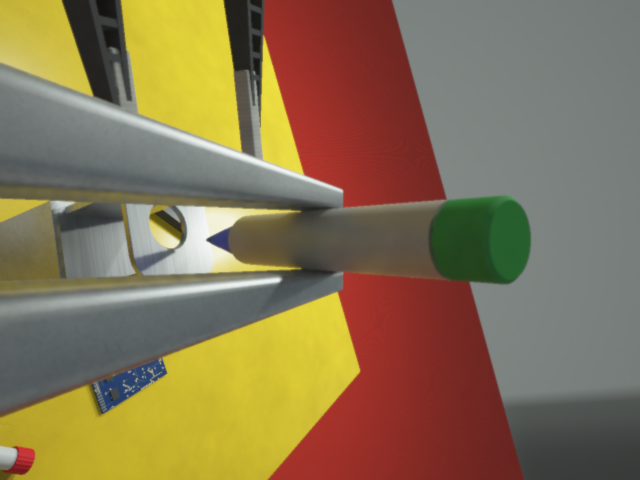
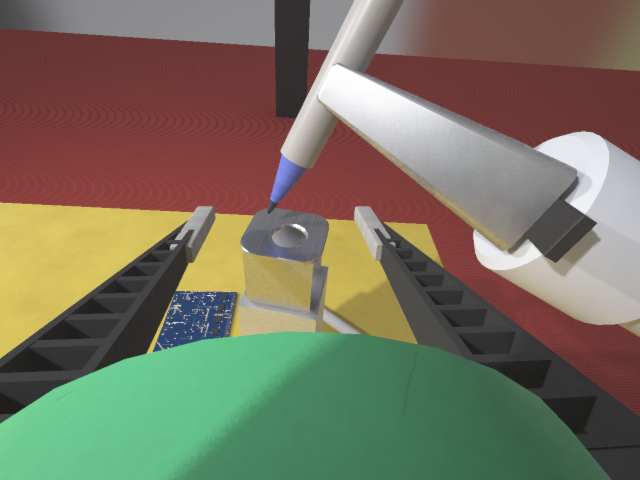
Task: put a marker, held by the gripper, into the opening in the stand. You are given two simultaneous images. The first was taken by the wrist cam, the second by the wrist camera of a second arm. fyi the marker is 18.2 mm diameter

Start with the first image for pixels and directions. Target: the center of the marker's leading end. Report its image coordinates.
[207, 239]

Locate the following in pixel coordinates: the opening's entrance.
[169, 225]

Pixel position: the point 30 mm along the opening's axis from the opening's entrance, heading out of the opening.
[225, 206]

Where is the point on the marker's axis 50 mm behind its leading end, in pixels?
[273, 239]

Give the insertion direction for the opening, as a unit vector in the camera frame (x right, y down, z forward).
[-0.86, 0.23, 0.45]

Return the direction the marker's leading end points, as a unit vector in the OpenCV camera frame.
[-0.63, 0.00, 0.77]

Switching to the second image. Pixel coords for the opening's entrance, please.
[289, 235]

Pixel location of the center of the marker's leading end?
[268, 213]

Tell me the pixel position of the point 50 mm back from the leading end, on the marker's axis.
[310, 132]

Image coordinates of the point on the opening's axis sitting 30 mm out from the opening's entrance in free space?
[289, 187]

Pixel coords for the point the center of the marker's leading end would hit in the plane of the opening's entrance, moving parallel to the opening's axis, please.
[268, 222]

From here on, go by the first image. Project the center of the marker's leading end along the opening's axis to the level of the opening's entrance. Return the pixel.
[195, 243]

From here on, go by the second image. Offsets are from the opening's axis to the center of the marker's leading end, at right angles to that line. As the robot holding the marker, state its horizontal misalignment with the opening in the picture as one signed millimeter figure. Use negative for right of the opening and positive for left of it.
+11.1 mm

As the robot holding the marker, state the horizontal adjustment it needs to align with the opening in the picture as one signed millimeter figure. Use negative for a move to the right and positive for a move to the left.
-11.1 mm

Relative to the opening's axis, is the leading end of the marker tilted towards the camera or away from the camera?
towards

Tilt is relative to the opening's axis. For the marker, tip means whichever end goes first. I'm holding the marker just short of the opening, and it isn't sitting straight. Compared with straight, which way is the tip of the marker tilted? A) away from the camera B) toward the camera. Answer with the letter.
B

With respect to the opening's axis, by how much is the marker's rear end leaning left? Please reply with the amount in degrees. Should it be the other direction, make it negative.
-26

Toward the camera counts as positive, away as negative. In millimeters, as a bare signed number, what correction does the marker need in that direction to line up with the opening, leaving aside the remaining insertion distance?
11.0
